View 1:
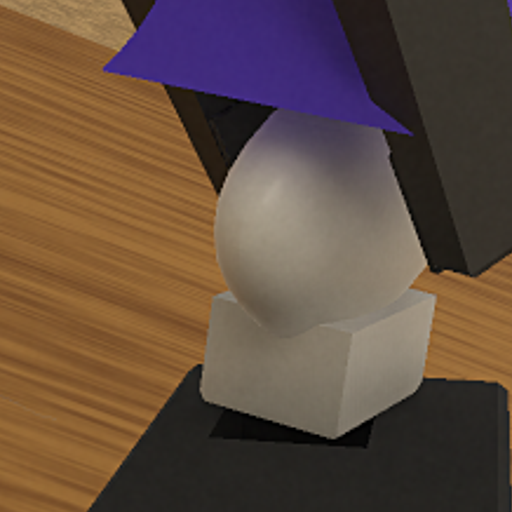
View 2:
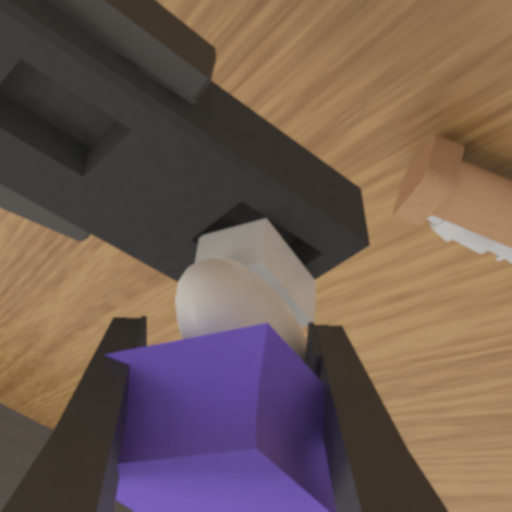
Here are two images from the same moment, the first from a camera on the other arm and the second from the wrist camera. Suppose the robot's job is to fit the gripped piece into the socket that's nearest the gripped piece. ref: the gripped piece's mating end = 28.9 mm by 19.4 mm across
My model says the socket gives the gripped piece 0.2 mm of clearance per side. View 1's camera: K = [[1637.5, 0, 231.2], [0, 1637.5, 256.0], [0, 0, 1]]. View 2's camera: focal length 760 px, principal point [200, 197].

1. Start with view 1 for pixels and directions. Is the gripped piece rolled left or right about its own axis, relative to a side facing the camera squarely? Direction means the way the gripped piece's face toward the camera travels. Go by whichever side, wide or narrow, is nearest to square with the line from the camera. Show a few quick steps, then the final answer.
Across its tip, its midline runs from [252, 378] to [376, 414]
Square to the camera, that would run from [245, 385] to [382, 407]
So it's rolled about 22° left
Answer: left

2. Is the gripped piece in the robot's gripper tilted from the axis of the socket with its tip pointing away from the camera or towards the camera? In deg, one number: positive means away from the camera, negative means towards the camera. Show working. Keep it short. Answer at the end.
If it were straight, the gripped piece would be seen about 74° from end-on
It's seen about 72° from end-on
Its back end leans 74 - 72 = 2° towards the camera, so its tip points away from the camera
Answer: 2

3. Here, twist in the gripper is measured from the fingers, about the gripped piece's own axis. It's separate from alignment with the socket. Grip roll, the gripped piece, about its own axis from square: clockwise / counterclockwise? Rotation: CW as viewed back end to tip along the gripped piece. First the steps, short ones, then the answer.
Across its tip, its midline runs from [252, 378] to [376, 414]
Square in the fingers, that would run from [277, 373] to [352, 420]
So it's rolled about 32° counterclockwise
Answer: counterclockwise

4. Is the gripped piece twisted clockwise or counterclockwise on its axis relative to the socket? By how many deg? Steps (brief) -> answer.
Across its tip, its midline runs from [252, 378] to [376, 414]
Matched to the socket, that would run from [245, 384] to [381, 408]
So it's rolled about 19° clockwise
Answer: clockwise, 19 degrees

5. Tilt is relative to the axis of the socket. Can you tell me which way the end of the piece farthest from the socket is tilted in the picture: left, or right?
Right

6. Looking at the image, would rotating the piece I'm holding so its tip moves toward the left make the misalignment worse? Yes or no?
Yes

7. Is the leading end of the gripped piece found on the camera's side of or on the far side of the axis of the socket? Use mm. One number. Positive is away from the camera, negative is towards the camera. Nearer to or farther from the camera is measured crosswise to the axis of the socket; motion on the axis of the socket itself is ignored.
1.9

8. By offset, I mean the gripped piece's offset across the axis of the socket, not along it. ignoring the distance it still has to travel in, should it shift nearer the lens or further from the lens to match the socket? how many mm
nearer the lens, 1.9 mm

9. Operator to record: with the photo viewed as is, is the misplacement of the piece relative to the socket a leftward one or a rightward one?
Rightward

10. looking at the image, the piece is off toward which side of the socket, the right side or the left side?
the right side
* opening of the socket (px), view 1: [300, 410]
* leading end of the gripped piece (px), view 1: [313, 396]
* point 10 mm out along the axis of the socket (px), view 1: [302, 337]
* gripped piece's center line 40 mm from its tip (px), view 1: [359, 100]
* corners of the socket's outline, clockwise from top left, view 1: [243, 377], [382, 386], [366, 448], [208, 437]
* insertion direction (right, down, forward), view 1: [-0.02, 0.98, 0.19]
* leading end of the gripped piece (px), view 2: [259, 257]
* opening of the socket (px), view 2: [257, 246]
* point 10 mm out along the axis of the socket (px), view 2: [257, 276]
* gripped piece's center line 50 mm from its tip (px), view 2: [240, 439]
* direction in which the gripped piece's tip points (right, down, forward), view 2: [0.13, -0.75, 0.64]
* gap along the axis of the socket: 1.5 mm
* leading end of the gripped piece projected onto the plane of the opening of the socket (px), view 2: [259, 253]
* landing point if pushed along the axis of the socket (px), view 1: [313, 407]

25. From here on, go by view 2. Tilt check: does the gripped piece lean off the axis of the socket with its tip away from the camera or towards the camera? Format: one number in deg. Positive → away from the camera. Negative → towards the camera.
-4

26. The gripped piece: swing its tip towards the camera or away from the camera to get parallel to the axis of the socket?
away

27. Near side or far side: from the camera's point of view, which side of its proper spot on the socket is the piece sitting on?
Far side

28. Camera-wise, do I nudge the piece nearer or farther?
nearer
